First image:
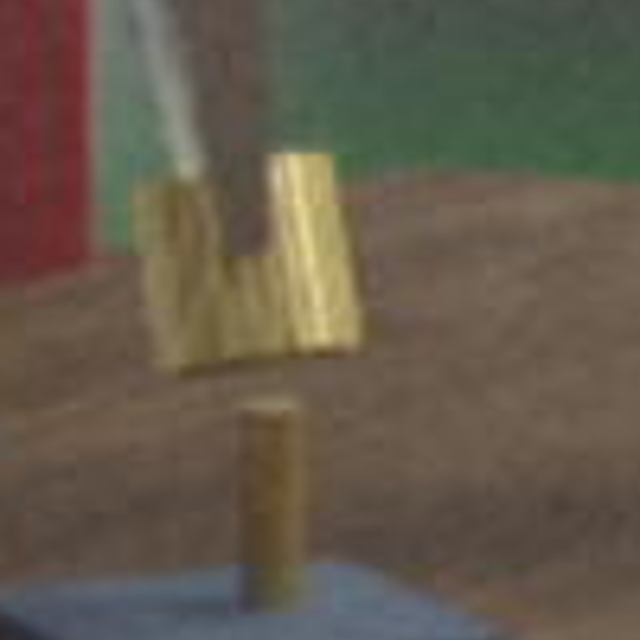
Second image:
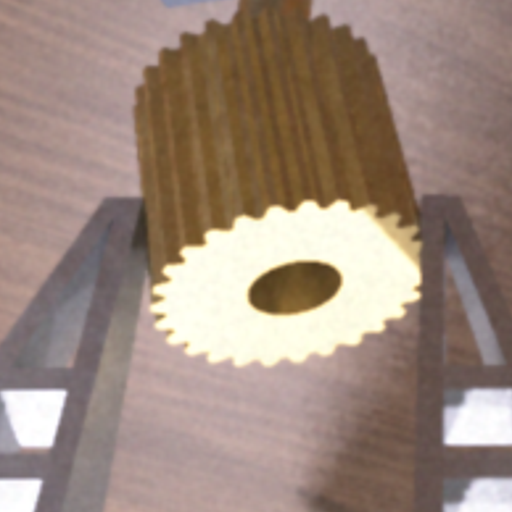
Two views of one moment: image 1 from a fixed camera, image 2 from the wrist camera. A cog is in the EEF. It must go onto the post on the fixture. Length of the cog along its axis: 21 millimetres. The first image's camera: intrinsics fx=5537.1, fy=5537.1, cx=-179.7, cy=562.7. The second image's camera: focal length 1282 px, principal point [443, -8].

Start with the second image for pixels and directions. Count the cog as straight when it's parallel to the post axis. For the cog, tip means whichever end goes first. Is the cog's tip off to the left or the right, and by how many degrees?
The left, 14°
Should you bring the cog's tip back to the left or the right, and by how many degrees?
The right, 14°
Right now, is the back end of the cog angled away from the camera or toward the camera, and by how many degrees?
Toward the camera, 10 degrees
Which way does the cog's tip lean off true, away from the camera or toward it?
Away
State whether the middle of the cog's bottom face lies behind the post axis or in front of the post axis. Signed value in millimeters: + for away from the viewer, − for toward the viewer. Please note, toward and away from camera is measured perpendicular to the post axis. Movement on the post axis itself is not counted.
-1.2
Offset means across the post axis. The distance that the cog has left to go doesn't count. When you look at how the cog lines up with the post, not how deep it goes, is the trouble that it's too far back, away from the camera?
No
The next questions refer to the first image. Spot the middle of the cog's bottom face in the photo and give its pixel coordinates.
[258, 361]
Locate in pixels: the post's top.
[270, 405]
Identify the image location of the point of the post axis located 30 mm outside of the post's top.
[269, 134]
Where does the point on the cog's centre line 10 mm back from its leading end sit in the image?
[243, 271]
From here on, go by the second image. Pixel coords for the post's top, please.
[267, 58]
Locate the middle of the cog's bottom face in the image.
[259, 95]
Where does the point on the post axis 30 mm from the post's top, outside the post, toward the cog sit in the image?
[225, 365]
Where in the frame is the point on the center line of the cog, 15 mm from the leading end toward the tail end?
[284, 228]
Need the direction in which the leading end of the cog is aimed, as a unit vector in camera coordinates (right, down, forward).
[-0.24, -0.69, 0.69]
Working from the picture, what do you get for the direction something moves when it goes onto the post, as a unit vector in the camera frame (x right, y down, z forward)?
[0.03, -0.79, 0.62]
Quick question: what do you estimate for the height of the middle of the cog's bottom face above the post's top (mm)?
5.0
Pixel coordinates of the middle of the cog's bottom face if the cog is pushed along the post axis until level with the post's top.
[265, 51]
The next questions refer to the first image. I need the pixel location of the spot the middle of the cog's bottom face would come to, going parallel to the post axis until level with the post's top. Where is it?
[258, 405]
